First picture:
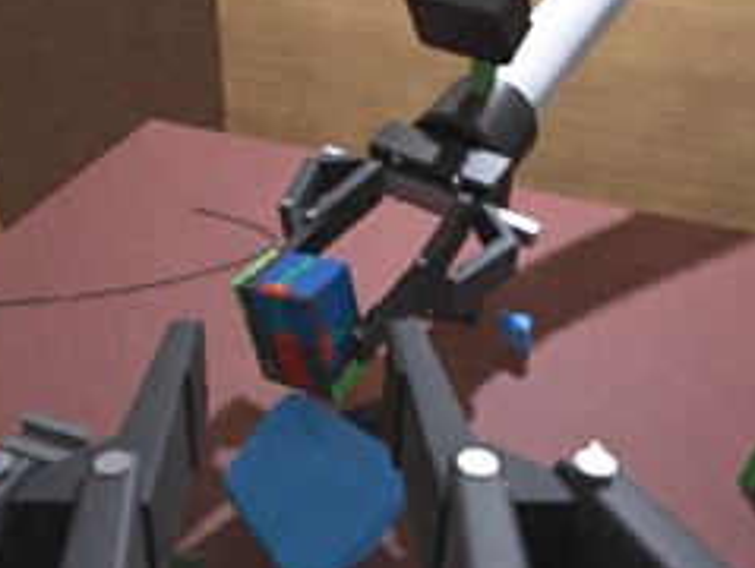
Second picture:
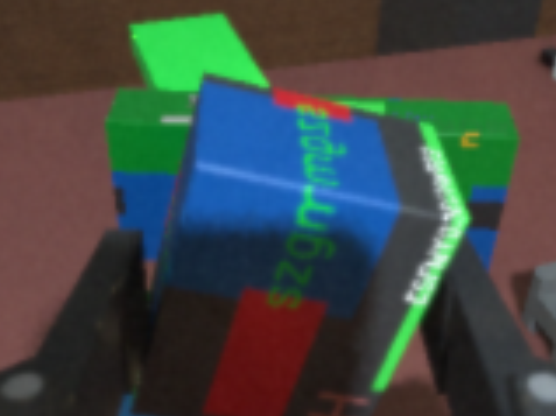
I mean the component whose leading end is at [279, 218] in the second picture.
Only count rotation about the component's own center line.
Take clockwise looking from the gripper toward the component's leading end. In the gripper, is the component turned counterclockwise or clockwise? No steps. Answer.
Clockwise
